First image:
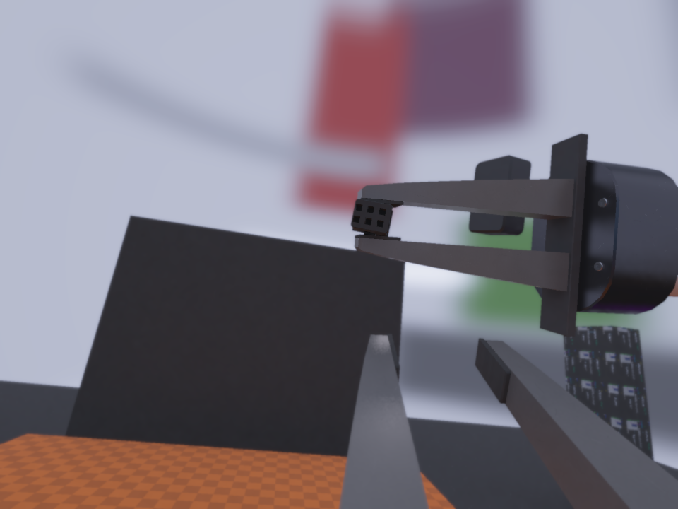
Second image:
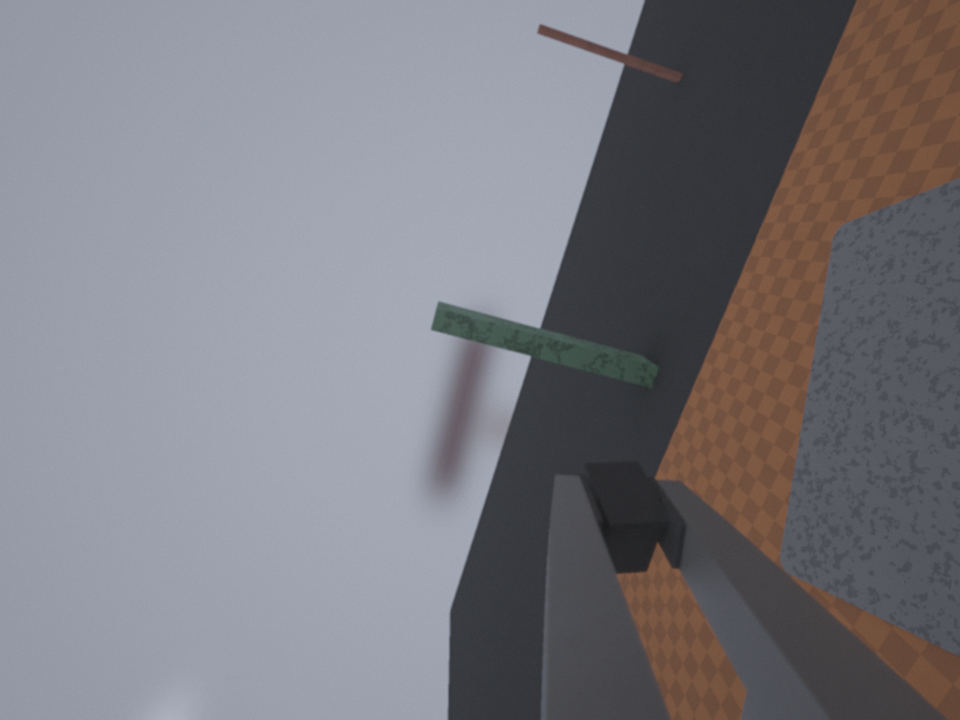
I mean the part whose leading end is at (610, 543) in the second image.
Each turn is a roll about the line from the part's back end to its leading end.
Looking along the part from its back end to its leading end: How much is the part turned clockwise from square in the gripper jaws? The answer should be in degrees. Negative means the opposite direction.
-8

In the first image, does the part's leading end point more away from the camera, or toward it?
Toward
